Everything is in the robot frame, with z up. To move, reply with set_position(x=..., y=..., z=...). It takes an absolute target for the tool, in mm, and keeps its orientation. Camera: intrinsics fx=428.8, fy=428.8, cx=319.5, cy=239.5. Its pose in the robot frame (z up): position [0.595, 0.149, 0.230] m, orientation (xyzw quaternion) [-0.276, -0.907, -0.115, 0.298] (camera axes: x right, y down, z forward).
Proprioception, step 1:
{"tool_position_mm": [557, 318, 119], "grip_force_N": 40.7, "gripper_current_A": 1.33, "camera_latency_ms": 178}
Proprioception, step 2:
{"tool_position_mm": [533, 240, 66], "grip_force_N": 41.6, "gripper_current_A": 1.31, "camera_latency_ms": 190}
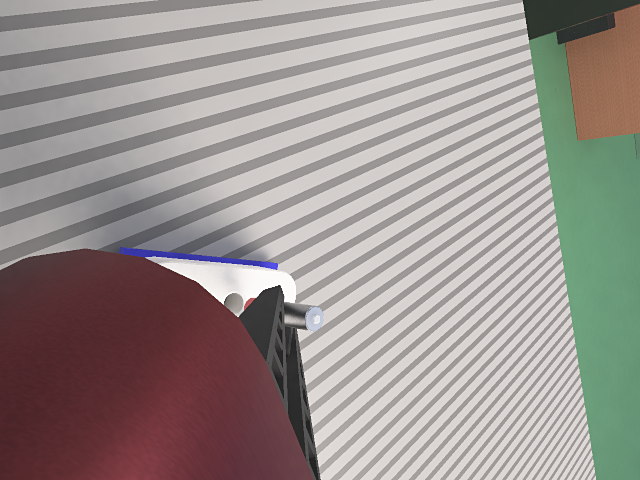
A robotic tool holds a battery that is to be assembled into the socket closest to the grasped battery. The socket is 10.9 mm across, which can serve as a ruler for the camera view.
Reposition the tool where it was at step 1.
set_position(x=557, y=318, z=119)

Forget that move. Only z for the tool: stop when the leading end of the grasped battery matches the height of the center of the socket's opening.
set_position(x=533, y=240, z=54)
